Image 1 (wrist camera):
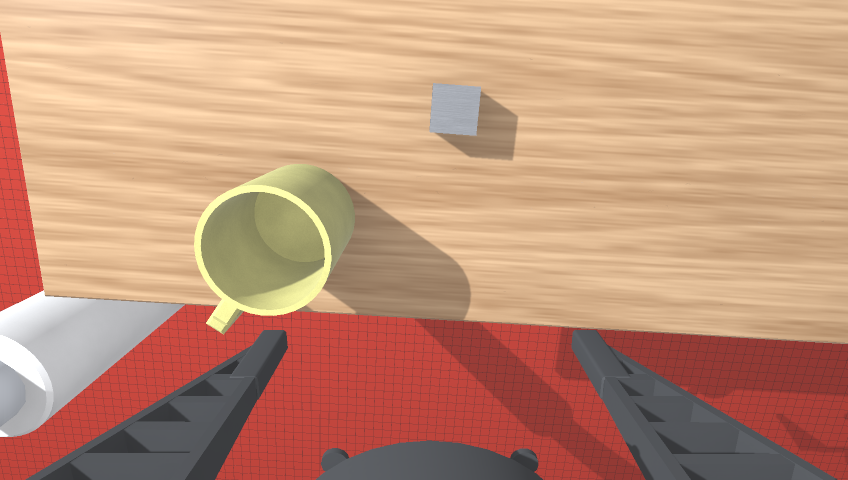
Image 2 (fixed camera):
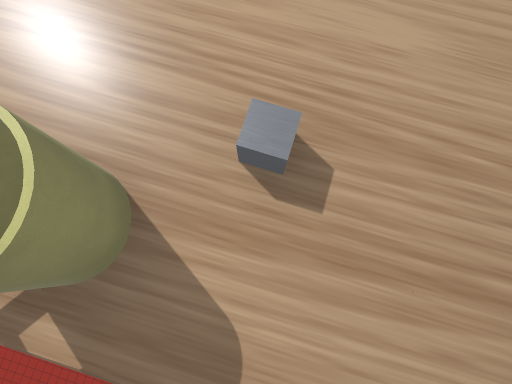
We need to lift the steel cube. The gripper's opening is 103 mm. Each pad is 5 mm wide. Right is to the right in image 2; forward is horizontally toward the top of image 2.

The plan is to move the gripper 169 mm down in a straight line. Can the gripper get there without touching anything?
No.
